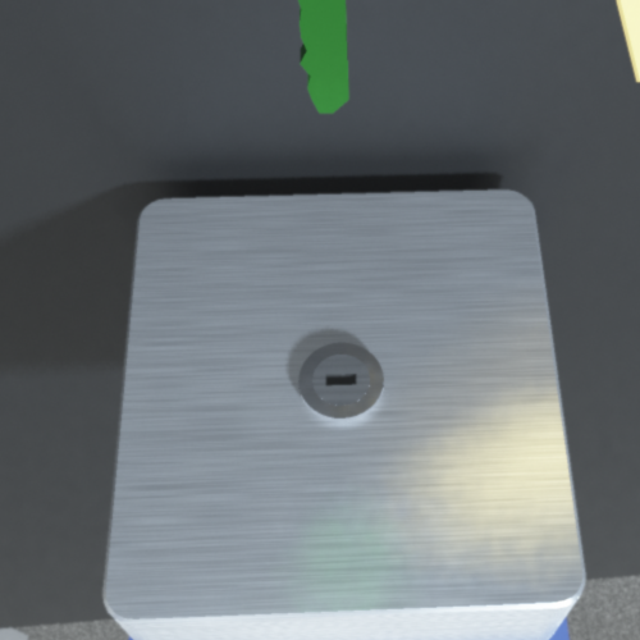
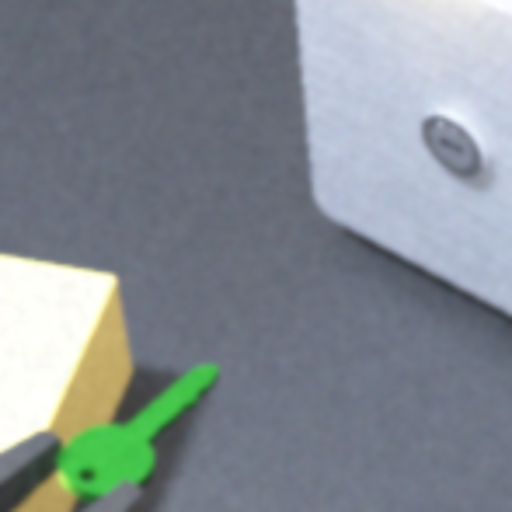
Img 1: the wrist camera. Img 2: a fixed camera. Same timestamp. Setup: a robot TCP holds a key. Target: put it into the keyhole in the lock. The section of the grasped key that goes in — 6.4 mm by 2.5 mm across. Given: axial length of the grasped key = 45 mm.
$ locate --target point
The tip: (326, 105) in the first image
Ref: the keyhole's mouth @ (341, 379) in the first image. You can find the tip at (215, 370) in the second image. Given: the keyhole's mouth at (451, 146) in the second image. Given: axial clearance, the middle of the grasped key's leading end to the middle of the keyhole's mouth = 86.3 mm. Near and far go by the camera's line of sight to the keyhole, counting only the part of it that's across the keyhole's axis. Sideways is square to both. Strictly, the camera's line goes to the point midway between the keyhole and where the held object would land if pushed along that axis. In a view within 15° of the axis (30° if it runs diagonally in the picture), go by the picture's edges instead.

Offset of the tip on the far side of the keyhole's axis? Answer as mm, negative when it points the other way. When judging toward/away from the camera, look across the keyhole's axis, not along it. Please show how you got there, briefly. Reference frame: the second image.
The second image: tip at (215, 370), keyhole at (451, 146)
The first image: tip at (326, 105), keyhole at (341, 379)
Let g be the gap along the axis, d the offset away from the second image's camera, and s the offset downward in the second image
s ≈ -0.5 mm
In the second image it looks 71.0 mm out along the axis: 0.83 g + 0.56 d = 71.0
In the first image it looks 0.1 mm across the axis (right is positive): 0.55 d - 0.83 s = 0.1
Solving: g = 85.9 mm, d = -0.6 mm
So: -0.6
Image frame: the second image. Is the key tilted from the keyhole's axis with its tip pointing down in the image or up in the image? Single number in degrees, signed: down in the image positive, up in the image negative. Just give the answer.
3
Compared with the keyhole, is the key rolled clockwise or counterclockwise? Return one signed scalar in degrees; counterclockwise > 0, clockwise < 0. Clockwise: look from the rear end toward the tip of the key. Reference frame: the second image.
-2
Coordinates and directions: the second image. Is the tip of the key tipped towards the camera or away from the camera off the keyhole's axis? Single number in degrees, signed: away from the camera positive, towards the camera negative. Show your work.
Tip at (215, 370)
30 mm back along its center line: (123, 449)
If it were straight, that would be at (124, 458)
The difference has a component of 4.8 px towards the camera
At about 1.95 px/mm, that's 4.8 / 1.95 = 2.5 mm
Its rear end leans asin(2.5 / 30) = 5° that way, so its tip points away from the camera
So: 5
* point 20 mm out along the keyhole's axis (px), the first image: (338, 334)
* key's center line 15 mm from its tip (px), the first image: (321, 32)
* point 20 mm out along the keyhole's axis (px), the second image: (400, 195)
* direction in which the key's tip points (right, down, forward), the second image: [0.58, -0.55, 0.60]
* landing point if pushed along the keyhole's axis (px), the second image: (451, 143)
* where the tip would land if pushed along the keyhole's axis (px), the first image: (341, 382)
